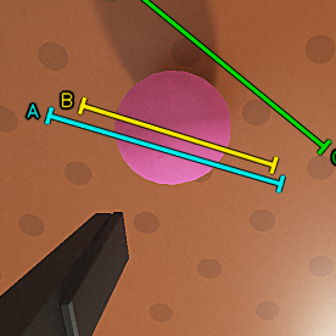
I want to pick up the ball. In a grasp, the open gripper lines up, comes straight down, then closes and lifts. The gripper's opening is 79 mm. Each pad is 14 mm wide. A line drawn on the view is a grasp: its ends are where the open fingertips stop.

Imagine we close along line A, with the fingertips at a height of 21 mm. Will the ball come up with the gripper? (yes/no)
yes
